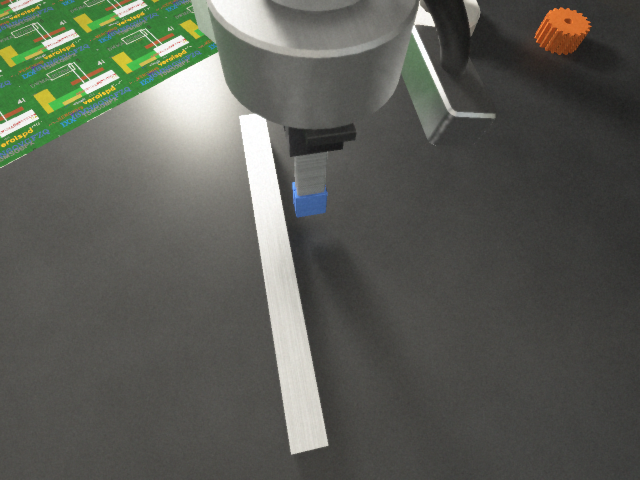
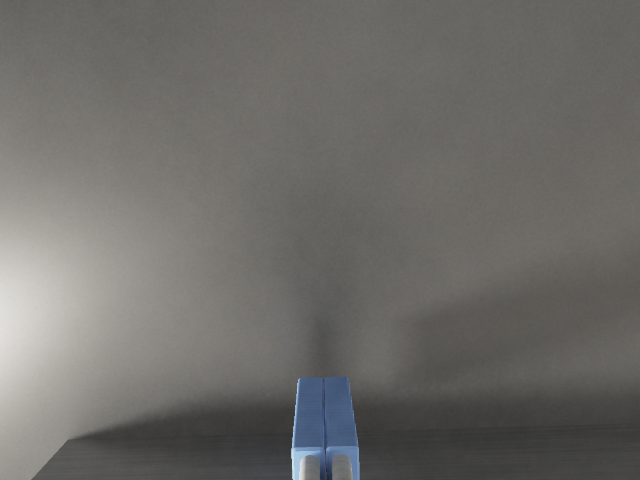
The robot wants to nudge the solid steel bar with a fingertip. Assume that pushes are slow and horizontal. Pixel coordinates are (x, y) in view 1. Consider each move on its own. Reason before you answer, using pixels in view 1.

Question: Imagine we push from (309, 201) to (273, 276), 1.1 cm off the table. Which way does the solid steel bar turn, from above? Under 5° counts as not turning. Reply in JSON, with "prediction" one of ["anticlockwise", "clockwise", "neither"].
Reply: Center of mass: (276, 256)
Looking along the push, its line passes 0.3 cm left of the center of mass.
That leaves almost no lever to turn it.
Answer: {"prediction": "neither"}

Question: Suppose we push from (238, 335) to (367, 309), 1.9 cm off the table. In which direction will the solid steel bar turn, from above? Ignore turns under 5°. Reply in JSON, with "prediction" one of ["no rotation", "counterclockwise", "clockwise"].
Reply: Center of mass: (276, 256)
Looking along the push, its line passes 5.2 cm right of the center of mass.
Pushing on the right turns it counterclockwise.
Answer: {"prediction": "counterclockwise"}
